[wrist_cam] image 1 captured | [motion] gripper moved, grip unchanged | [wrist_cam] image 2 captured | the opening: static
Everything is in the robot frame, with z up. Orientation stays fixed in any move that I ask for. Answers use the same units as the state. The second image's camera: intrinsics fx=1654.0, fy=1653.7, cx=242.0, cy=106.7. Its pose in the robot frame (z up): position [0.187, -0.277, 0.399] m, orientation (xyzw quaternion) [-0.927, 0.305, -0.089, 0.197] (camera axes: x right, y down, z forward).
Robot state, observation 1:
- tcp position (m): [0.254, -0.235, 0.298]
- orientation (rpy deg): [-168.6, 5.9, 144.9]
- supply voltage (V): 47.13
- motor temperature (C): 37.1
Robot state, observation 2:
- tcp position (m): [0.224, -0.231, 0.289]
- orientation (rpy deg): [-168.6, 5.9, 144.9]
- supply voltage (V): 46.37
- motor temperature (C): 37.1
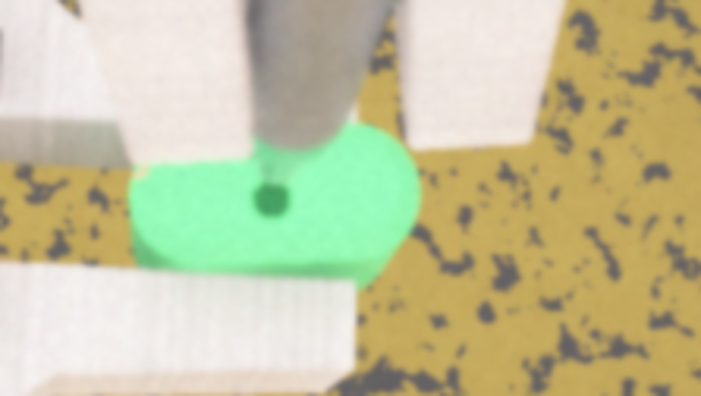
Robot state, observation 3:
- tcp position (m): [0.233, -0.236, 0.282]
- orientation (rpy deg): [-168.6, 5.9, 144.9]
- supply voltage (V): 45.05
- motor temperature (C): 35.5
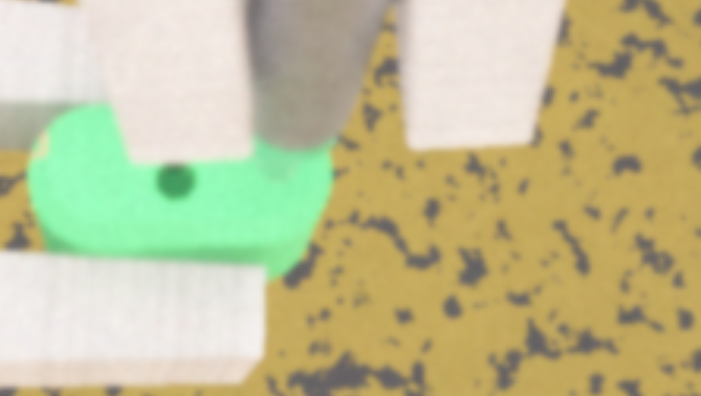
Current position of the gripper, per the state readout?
[0.233, -0.236, 0.282]

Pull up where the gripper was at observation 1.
[0.254, -0.235, 0.298]
